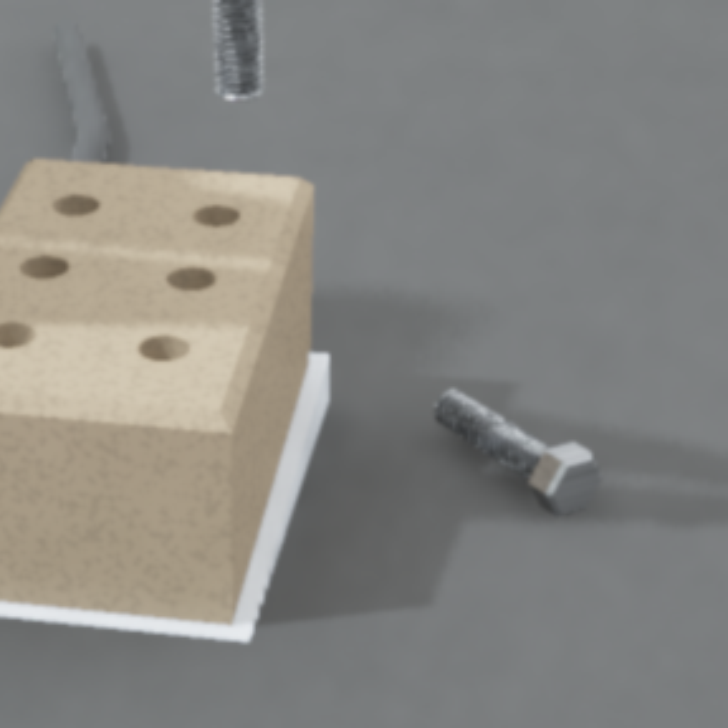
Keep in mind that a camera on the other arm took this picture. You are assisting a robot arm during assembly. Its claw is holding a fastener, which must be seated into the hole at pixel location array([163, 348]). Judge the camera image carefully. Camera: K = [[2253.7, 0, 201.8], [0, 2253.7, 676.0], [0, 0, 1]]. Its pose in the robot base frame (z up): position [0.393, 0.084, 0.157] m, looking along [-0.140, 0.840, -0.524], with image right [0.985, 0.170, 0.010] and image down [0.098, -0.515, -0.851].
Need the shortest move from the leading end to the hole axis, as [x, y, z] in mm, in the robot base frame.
[-10.4, 0.0, 0.0]
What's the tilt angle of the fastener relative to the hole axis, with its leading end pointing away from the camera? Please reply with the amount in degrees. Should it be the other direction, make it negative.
-1
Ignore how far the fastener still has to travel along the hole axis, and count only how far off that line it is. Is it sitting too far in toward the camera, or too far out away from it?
Too far in toward the camera
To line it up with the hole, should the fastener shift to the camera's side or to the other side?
the other side
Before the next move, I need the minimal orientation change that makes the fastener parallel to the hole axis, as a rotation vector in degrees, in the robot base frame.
[1, 2, 0]
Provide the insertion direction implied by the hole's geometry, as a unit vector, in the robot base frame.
[0.00, 0.11, -0.99]
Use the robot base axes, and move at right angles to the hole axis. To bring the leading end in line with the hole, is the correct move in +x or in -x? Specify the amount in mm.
-x, 10 mm
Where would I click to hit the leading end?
(239, 91)
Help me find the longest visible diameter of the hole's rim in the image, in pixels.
53 px
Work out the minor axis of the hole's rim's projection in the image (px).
26 px
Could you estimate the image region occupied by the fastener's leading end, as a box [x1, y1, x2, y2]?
[216, 82, 263, 101]
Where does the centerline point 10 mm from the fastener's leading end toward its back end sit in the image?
(237, 13)
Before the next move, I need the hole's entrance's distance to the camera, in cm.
30.7 cm
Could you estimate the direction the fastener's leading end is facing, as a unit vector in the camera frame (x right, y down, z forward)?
[0.04, 0.80, 0.59]
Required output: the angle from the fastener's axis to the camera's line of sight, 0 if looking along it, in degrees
68°
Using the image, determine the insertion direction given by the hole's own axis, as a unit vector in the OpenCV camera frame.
[0.01, 0.79, 0.61]
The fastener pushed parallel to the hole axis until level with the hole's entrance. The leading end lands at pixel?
(239, 354)
